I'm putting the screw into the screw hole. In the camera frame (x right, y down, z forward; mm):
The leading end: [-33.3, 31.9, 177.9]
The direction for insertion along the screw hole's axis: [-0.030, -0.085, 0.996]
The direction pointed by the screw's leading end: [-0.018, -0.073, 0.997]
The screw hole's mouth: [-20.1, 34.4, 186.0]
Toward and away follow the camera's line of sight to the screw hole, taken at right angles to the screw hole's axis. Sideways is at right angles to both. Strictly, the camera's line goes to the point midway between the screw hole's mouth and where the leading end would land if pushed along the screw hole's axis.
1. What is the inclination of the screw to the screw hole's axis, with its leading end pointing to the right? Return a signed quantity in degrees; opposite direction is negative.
1
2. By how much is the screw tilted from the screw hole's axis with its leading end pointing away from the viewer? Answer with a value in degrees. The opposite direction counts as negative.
0
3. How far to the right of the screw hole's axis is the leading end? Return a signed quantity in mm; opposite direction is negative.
-13.6
